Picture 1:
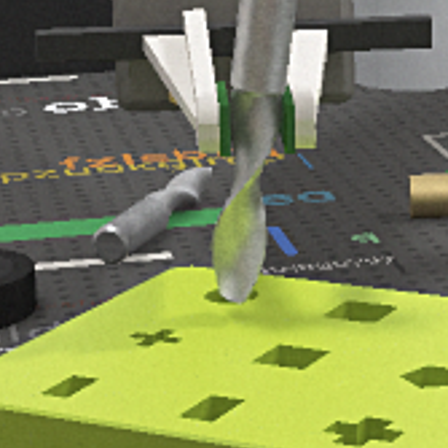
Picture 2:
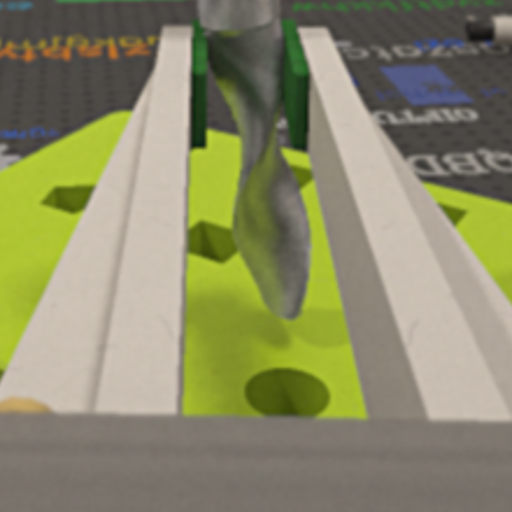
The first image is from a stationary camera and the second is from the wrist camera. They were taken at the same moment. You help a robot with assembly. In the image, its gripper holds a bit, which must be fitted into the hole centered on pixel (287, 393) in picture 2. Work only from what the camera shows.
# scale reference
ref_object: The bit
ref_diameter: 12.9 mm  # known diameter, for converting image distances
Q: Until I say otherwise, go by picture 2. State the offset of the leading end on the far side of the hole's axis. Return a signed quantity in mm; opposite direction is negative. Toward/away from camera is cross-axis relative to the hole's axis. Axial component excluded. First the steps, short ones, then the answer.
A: Picture 2: leading end at (281, 301), hole at (287, 393)
Picture 1: leading end at (232, 294), hole at (231, 295)
Let g be the gap along the axis, d the offset away from picture 2's camera, and s the offset to the right in picture 2
s ≈ -1.3 mm
In picture 2 it looks 14.2 mm out along the axis: 0.82 g + 0.57 d = 14.2
In picture 1 it looks 0.2 mm out along the axis: 0.96 g - 0.29 d + 0.02 s = 0.2
Solving: g = 5.4 mm, d = 17.1 mm
Answer: 17.1
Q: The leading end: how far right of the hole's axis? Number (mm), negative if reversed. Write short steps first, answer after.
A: Leading end at (281, 301), hole at (287, 393)
Gap along the axis ≈ 5.5 mm
Pushed straight in, it lands at (280, 330)
Its miss has a component of 7.8 px left
Scale that way ≈ 6.26 px/mm
Offset = 7.8 / 6.26 = 1.2 mm
Answer: -1.2
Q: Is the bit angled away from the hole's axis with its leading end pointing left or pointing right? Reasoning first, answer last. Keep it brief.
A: Leading end at (281, 301)
50 mm back along its center line: (240, 15)
If it were straight, that would be at (287, 13)
The difference has a component of 47.8 px left
At about 6.33 px/mm, that's 47.8 / 6.33 = 7.6 mm
Its upper end leans asin(7.6 / 50) = 9° that way, so its leading end points right
Answer: Right
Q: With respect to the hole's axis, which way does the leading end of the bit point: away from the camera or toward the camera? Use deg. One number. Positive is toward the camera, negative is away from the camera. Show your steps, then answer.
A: If it were straight, the bit would be seen about 59° from end-on
It's seen about 60° from end-on
Its upper end leans 60 - 59 = 1° away from the camera, so its leading end points toward the camera
Answer: 1
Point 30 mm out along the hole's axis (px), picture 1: (227, 174)
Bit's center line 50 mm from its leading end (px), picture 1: (258, 84)
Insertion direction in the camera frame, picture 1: [0.02, 0.98, 0.20]
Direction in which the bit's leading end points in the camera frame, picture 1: [-0.13, 0.97, 0.20]
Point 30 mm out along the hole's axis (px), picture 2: (291, 212)
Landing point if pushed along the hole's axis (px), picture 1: (233, 316)
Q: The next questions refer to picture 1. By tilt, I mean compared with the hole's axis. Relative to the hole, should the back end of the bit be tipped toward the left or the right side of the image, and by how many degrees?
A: Toward the left side, 9 degrees
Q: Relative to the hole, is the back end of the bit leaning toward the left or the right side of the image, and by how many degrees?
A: Toward the right side, 9 degrees
